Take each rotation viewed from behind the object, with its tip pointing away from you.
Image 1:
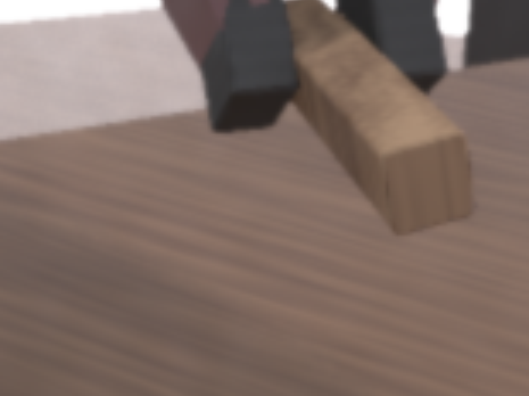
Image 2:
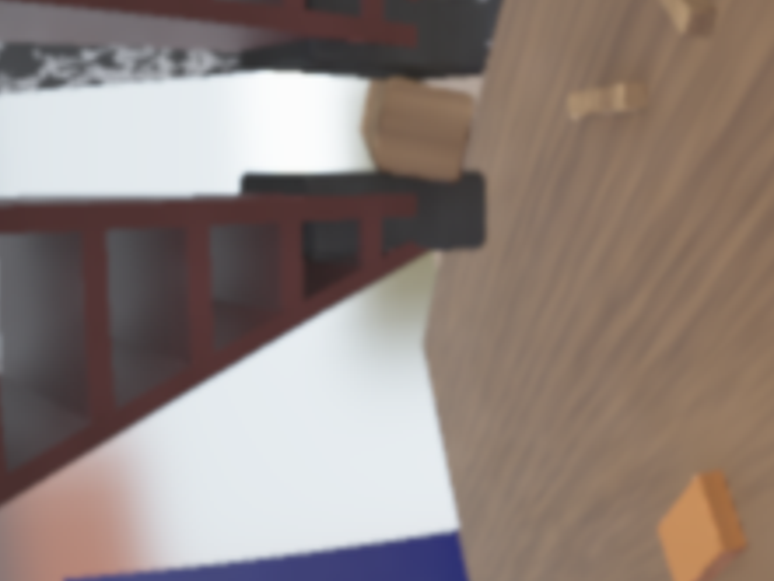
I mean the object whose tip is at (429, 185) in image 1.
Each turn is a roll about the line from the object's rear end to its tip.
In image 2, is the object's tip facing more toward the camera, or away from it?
Away

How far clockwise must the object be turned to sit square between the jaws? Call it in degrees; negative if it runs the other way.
-10
